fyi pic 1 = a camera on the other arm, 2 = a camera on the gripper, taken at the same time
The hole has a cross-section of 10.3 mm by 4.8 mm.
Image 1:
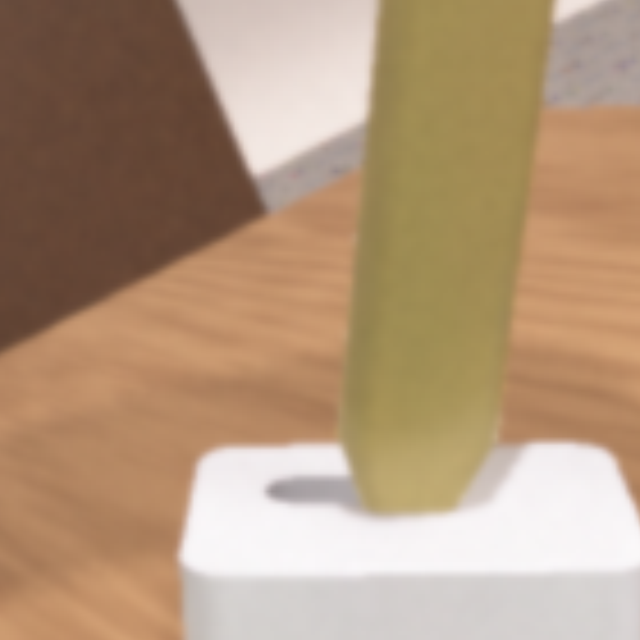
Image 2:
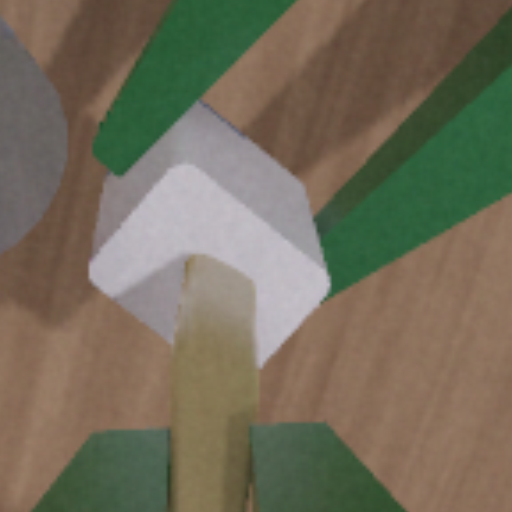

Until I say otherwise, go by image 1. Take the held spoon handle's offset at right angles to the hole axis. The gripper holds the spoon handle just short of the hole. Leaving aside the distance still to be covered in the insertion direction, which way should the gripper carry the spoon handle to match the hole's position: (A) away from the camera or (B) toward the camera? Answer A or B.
A
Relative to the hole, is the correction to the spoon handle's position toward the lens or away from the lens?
Away from the lens
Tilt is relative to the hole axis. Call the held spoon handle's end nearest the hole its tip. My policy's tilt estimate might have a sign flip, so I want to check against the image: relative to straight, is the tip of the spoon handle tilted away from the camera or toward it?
The tip is tilted away from the camera.
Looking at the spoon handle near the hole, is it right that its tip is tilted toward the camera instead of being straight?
No
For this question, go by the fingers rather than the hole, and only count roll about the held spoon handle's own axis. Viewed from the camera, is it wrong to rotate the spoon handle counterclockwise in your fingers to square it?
No
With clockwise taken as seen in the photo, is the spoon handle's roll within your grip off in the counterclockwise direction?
No
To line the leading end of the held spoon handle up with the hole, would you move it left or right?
Left
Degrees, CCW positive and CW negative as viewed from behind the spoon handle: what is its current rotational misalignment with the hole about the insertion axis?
12.6°
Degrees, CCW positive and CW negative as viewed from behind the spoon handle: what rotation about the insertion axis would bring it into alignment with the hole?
-12.6°
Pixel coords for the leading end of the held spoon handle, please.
[409, 506]
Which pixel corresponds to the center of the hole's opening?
[355, 489]
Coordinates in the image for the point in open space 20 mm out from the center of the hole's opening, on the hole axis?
[351, 133]
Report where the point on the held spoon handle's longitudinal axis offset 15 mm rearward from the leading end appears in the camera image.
[439, 241]
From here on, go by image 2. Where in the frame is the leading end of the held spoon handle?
[220, 269]
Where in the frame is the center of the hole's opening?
[219, 305]
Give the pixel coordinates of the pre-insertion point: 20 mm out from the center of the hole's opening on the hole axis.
[223, 374]
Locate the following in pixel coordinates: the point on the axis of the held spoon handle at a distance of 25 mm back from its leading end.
[217, 328]
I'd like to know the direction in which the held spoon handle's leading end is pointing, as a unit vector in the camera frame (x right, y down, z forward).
[0.00, -0.19, 0.98]
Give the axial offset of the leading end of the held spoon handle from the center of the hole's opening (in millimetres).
0
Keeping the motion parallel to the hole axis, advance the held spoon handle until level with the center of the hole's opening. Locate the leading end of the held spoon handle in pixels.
[220, 268]
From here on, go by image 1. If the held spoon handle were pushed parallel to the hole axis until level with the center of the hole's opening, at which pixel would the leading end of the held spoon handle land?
[409, 513]
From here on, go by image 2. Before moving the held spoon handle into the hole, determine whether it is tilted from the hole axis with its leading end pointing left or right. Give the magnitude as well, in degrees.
1.7 degrees right
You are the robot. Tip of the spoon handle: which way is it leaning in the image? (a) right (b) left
a
